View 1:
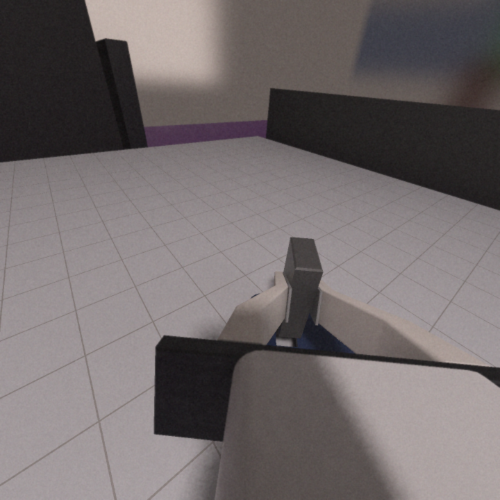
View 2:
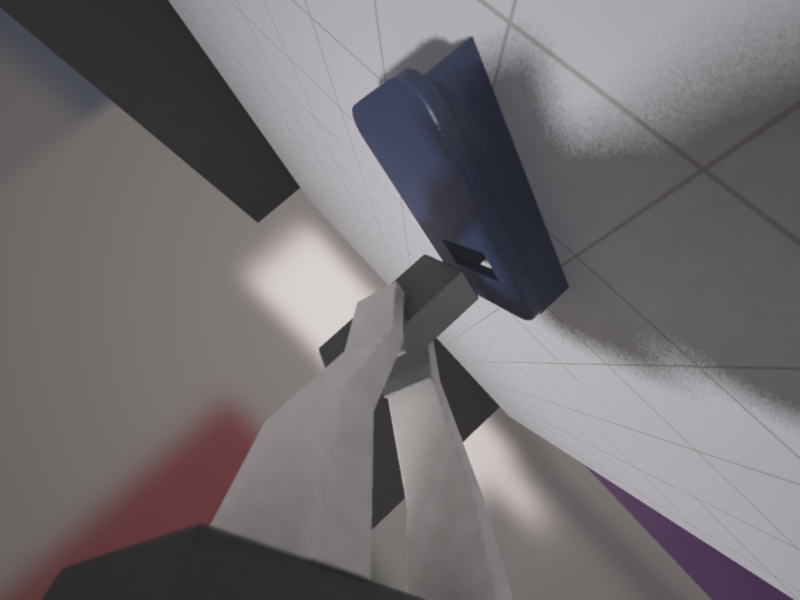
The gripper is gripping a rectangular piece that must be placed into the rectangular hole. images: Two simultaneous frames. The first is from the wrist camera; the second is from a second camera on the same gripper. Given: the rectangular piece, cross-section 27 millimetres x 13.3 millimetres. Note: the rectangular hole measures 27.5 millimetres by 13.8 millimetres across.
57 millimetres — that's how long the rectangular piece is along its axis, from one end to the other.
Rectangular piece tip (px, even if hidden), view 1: (288, 319)
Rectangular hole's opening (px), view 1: (285, 327)
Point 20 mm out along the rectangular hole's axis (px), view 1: (290, 308)
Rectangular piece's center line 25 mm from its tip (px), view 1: (294, 294)
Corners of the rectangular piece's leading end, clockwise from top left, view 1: (278, 303), (294, 305), (298, 337), (280, 336)
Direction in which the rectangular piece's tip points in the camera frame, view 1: [-0.05, 0.80, 0.59]
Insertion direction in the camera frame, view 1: [-0.05, 0.80, 0.59]
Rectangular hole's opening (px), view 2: (468, 258)
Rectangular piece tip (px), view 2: (451, 273)
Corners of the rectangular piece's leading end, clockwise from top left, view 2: (427, 254), (463, 271), (478, 294), (441, 275)
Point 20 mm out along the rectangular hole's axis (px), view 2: (429, 294)
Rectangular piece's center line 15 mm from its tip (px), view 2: (421, 300)
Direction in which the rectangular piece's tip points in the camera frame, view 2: [0.74, -0.67, 0.08]
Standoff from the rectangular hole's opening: 8.6 mm
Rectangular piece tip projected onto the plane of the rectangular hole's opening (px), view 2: (467, 258)
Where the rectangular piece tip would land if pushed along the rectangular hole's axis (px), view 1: (286, 327)
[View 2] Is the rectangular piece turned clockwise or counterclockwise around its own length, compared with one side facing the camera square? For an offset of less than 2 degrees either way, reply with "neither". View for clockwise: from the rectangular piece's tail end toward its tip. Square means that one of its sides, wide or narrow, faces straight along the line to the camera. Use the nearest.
Clockwise
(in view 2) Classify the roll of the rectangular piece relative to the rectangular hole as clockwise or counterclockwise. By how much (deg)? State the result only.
0 degrees
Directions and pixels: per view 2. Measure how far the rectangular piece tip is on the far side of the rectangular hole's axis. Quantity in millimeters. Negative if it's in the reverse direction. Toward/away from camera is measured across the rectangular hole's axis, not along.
-0.1
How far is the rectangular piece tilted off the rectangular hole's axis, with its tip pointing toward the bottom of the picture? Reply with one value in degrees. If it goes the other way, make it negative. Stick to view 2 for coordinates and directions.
0
